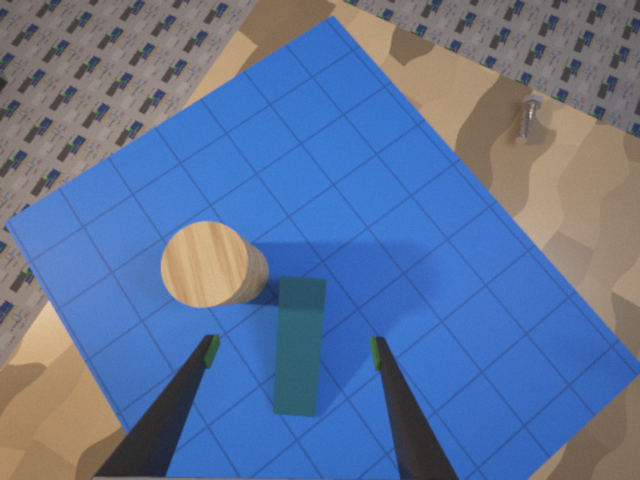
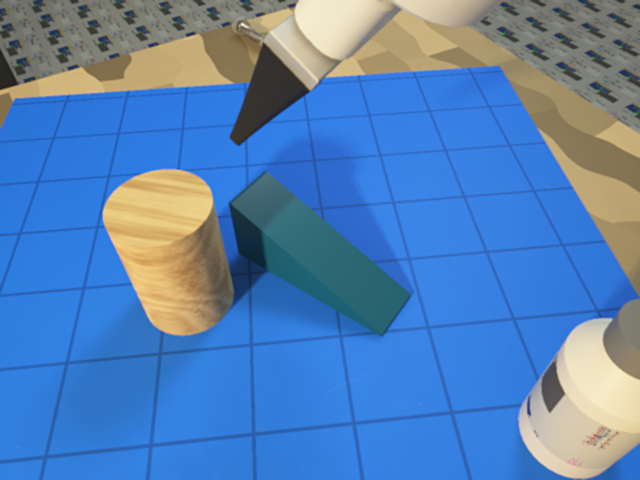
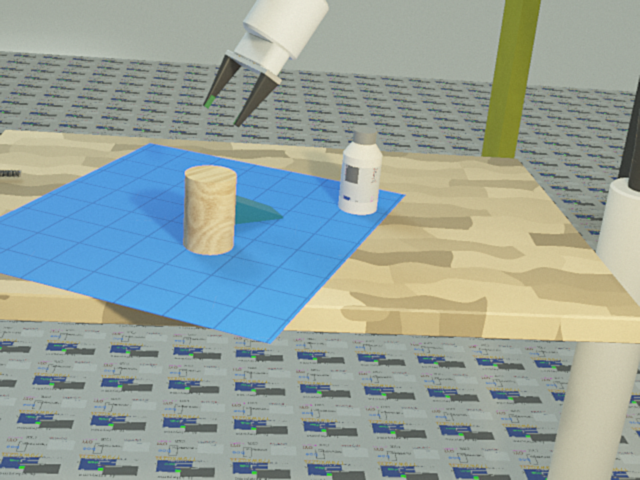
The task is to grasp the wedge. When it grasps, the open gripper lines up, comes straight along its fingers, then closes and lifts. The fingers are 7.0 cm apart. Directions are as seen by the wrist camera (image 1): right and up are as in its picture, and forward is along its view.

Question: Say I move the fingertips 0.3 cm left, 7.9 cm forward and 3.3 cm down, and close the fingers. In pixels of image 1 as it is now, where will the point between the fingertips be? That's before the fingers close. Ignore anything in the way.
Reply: (299, 348)

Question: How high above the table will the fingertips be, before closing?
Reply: 3.9 cm

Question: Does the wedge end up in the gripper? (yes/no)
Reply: no

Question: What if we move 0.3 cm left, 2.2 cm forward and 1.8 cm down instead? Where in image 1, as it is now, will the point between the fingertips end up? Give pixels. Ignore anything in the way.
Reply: (293, 359)

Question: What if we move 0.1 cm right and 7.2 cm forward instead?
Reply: (305, 305)

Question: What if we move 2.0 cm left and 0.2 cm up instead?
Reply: (251, 335)
